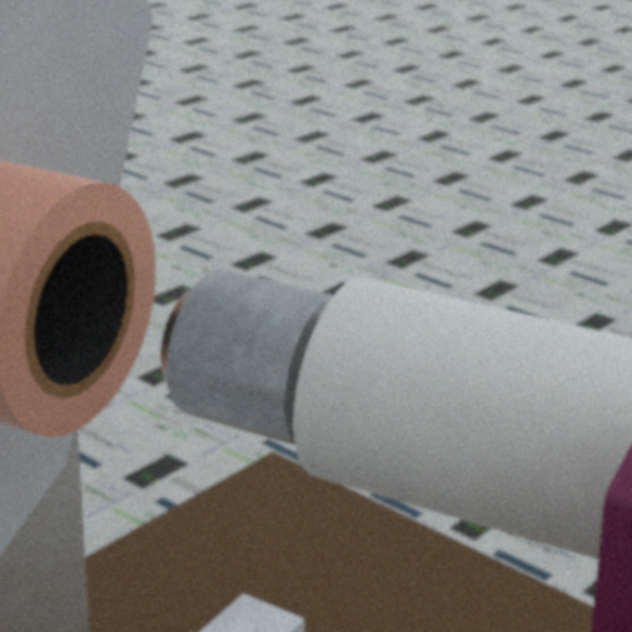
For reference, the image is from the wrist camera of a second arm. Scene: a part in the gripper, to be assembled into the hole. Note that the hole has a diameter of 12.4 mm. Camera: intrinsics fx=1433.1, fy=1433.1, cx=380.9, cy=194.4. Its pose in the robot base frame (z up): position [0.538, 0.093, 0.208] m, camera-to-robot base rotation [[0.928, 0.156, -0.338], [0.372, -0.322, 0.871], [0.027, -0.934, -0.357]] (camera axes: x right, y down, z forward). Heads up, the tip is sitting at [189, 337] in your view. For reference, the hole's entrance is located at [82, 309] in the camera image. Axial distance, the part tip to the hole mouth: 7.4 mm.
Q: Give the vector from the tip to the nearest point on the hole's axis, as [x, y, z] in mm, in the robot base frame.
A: [-0.3, -4.1, 2.5]

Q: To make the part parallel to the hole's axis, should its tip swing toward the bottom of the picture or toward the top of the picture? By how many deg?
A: 0°

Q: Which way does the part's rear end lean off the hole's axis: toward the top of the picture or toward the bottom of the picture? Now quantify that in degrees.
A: 0°

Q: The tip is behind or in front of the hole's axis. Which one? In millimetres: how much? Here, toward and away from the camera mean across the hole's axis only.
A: 4.9 mm behind

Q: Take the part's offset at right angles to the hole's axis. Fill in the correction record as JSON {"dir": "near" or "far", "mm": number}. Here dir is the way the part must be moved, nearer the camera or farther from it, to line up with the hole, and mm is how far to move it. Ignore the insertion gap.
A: {"dir": "near", "mm": 4.9}

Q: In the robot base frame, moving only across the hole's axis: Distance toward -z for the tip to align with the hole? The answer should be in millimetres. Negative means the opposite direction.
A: -2.5

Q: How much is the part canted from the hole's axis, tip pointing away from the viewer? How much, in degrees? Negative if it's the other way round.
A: 0

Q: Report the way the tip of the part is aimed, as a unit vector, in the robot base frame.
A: [-1.00, 0.07, 0.00]

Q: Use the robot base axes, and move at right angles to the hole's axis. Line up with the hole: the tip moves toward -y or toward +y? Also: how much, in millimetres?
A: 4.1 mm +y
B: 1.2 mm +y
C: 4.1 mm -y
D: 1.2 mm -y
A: C
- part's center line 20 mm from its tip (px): [413, 395]
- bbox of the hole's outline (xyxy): [33, 233, 127, 385]
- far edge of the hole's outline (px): [122, 320]
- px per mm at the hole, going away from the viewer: 7.0
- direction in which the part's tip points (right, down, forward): [-0.90, -0.18, 0.40]
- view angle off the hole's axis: 56°
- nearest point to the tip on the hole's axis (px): [159, 329]
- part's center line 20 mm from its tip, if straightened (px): [413, 394]
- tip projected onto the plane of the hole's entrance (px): [114, 318]
